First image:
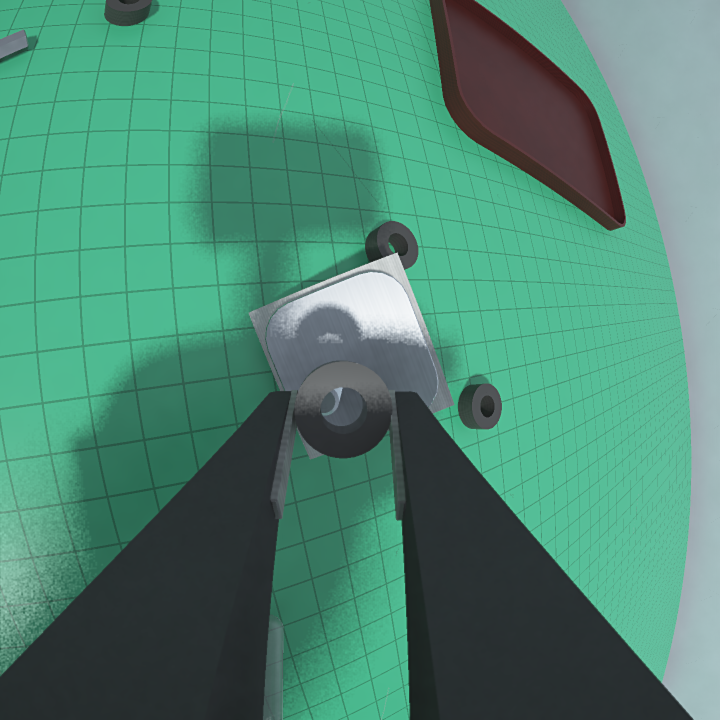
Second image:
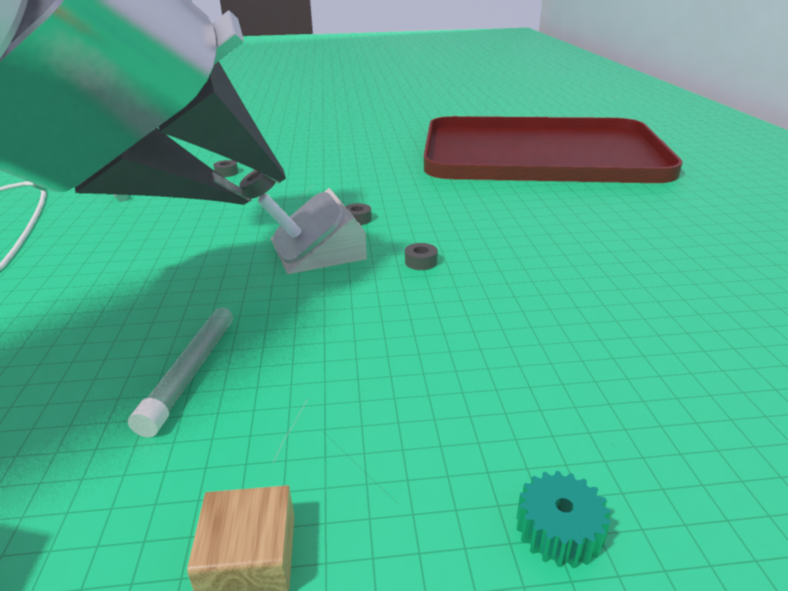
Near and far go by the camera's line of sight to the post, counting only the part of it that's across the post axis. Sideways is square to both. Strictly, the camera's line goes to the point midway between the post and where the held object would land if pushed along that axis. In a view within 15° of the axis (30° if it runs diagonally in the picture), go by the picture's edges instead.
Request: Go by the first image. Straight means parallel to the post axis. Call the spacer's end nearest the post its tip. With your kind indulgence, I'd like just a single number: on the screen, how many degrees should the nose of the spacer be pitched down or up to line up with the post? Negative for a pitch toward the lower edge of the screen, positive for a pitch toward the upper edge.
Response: +5°

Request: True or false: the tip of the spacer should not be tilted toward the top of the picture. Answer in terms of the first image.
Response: False

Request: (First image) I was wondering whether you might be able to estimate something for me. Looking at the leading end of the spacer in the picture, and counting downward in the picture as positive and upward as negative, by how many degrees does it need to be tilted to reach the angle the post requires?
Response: -5°

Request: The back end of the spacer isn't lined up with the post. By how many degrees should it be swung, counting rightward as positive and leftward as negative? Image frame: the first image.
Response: -6°

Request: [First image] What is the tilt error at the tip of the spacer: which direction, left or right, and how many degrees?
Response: Left, 6°

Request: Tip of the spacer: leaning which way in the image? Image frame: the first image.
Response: Left

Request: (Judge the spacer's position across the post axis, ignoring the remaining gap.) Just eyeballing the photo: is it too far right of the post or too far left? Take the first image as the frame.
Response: It's too far right.
